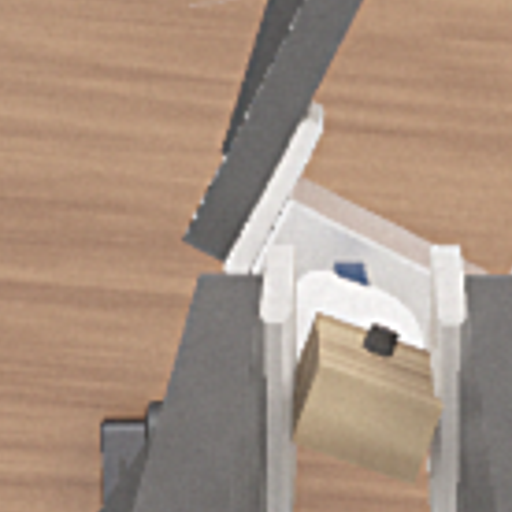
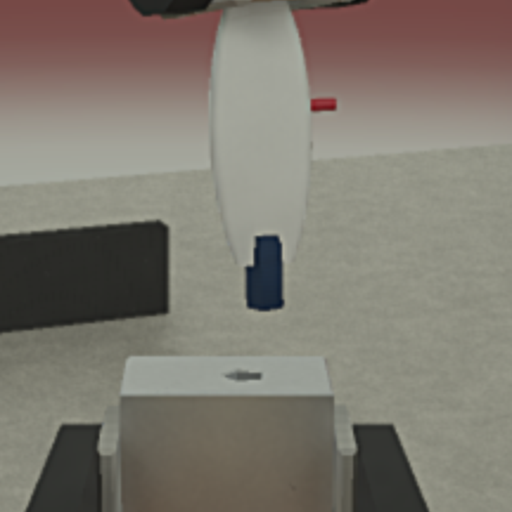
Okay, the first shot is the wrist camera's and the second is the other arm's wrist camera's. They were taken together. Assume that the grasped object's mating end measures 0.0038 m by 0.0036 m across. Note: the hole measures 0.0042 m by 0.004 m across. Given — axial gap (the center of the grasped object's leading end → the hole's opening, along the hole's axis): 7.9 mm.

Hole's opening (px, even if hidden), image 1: (351, 314)
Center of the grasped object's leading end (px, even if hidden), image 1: (348, 281)
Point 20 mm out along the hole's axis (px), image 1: (350, 364)
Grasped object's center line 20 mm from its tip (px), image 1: (355, 335)
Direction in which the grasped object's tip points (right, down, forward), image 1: [-0.03, -0.14, 0.99]
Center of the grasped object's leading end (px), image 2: (266, 307)
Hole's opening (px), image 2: (244, 374)
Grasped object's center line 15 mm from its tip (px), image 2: (261, 155)
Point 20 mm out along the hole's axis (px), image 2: (244, 180)
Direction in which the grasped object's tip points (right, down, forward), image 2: [0.04, 0.96, 0.27]
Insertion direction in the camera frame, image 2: [0.01, 0.96, 0.28]
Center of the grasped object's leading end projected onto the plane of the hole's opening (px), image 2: (265, 384)
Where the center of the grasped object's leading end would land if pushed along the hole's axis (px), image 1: (348, 264)

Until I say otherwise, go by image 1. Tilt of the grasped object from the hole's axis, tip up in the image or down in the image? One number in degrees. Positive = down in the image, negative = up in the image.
-1

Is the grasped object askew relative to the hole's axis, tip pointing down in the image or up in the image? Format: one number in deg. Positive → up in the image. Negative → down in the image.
1

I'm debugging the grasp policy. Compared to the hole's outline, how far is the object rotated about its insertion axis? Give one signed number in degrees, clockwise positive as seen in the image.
-7°

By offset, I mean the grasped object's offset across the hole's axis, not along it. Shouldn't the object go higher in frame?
No

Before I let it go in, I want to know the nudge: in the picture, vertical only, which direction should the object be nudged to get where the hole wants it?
Down

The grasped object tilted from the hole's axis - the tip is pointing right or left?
Left

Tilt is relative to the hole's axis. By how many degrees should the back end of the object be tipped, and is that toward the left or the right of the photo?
2°, toward the left.

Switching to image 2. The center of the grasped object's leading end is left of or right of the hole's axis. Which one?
Right

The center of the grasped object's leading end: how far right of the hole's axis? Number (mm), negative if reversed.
2.1
